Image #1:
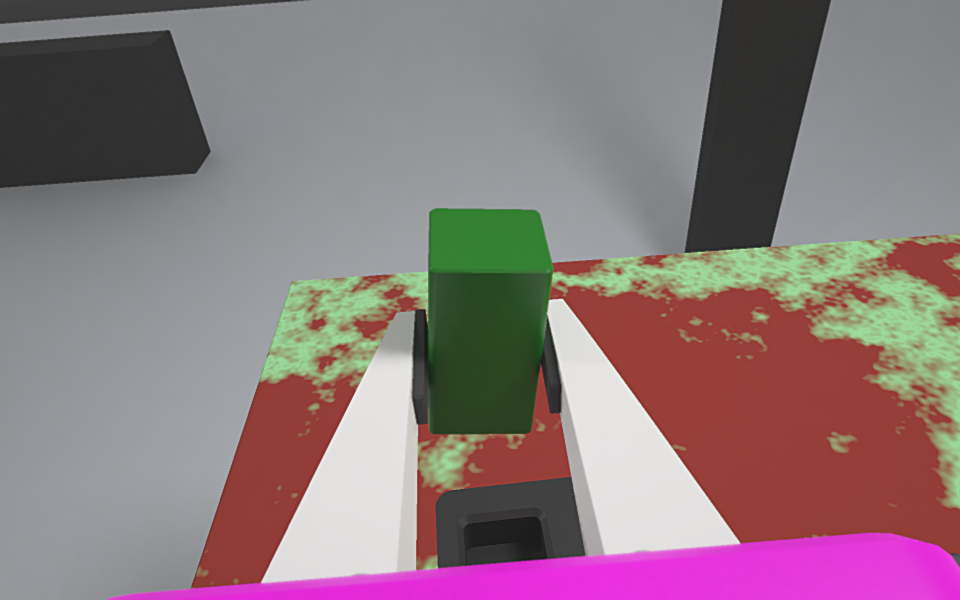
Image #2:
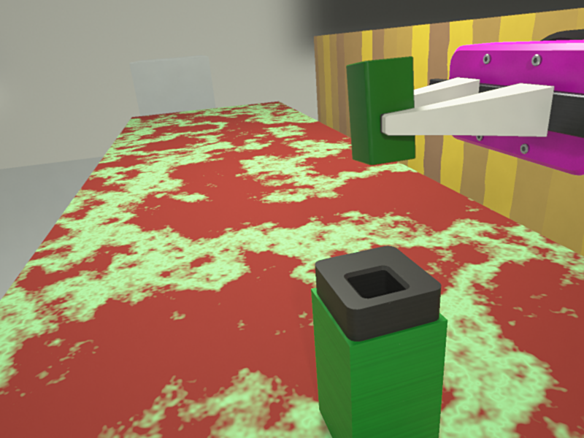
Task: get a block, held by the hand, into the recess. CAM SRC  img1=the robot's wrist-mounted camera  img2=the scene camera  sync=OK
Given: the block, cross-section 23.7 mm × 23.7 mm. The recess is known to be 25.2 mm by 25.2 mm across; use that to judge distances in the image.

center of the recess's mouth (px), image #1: [505, 551]
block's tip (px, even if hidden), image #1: [478, 398]
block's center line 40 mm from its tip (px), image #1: [486, 260]
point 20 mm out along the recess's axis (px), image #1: [502, 513]
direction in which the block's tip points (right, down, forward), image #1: [-0.04, 0.80, 0.60]
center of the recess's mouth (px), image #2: [375, 281]
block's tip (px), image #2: [382, 159]
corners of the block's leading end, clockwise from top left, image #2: [352, 159], [393, 153], [415, 158], [371, 165]
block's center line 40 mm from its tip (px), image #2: [378, 73]
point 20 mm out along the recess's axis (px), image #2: [375, 248]
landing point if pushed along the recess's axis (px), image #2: [382, 283]
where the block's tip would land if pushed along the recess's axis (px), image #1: [493, 558]
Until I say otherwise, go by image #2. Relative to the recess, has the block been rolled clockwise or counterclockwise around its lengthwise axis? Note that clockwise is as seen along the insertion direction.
clockwise
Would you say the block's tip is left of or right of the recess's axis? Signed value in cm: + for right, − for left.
0.35
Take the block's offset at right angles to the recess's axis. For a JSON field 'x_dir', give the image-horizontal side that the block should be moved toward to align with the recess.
left
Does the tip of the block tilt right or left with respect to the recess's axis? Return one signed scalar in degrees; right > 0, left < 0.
3
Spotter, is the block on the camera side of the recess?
Yes
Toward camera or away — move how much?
2.6 mm away from the camera.
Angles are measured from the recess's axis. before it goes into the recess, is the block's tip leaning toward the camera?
yes
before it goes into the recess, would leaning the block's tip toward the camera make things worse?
yes
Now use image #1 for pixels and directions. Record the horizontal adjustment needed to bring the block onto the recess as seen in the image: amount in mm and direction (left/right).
3.9 mm right
